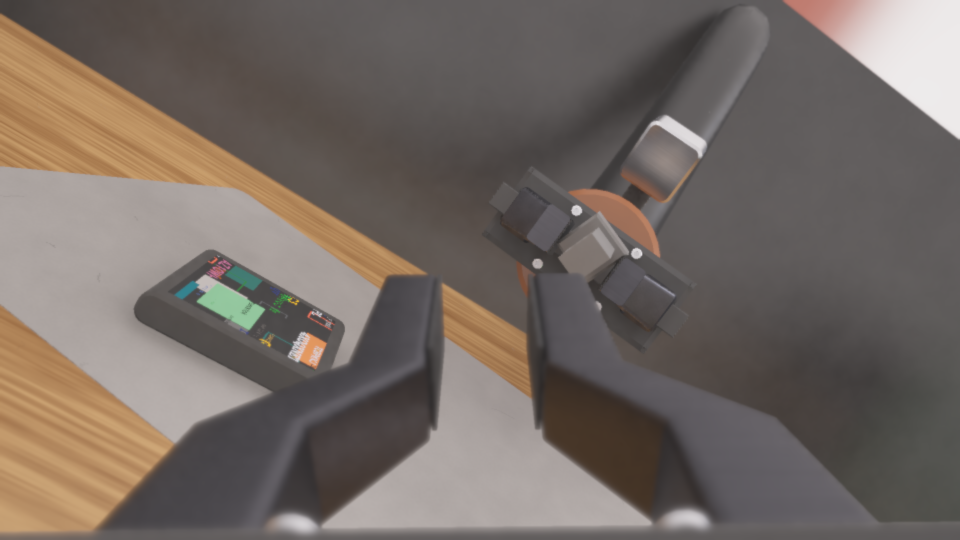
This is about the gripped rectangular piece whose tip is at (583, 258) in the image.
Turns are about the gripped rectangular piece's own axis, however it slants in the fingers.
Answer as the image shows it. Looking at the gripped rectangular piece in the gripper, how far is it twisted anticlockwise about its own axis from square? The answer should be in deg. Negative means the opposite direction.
-18
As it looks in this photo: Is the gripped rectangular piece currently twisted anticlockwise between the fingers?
no
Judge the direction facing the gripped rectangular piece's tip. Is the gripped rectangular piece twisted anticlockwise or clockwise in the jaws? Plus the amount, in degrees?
clockwise, 18 degrees
